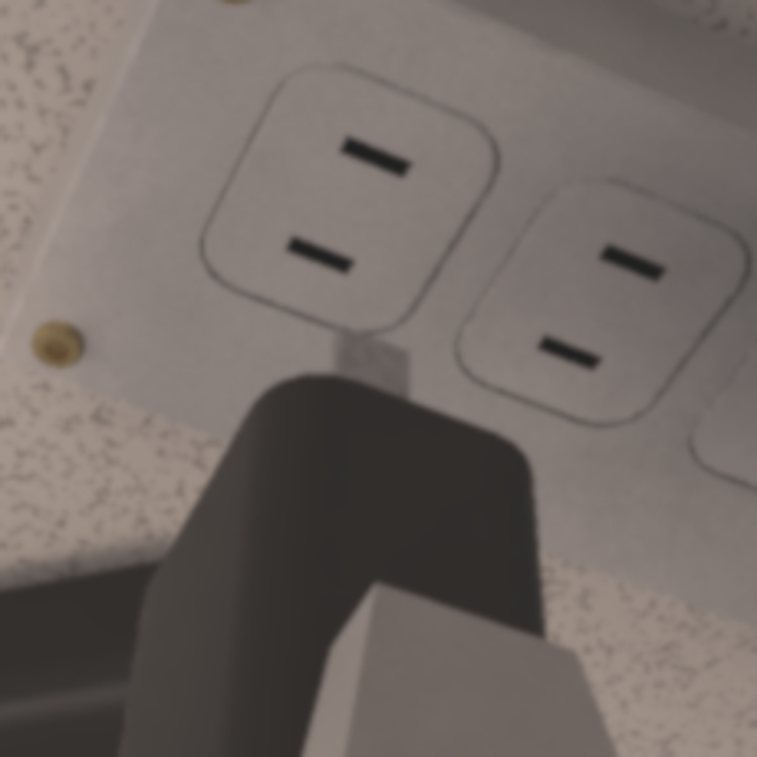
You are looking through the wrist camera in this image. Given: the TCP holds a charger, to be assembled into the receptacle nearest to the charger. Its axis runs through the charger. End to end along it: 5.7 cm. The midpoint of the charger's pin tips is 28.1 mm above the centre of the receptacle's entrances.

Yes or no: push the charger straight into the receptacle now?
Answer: Yes. It's lined up and straight, so slide it straight in.
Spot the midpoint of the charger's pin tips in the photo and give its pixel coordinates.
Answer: (339, 394)
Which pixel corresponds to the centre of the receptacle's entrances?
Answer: (347, 207)
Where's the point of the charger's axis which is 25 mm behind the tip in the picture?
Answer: (330, 613)
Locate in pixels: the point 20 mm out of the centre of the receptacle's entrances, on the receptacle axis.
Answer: (341, 335)
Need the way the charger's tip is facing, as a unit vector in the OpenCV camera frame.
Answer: [0.00, -0.62, 0.78]
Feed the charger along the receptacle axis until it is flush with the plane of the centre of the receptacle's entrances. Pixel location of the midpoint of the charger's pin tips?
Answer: (347, 207)
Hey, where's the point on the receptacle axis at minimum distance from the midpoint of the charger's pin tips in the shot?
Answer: (339, 395)
